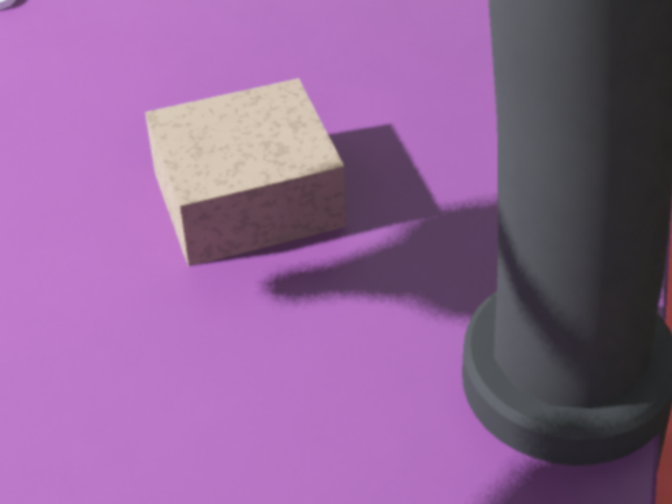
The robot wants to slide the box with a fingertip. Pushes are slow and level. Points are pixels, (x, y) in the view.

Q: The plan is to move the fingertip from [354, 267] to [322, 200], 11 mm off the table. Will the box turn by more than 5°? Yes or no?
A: Yes
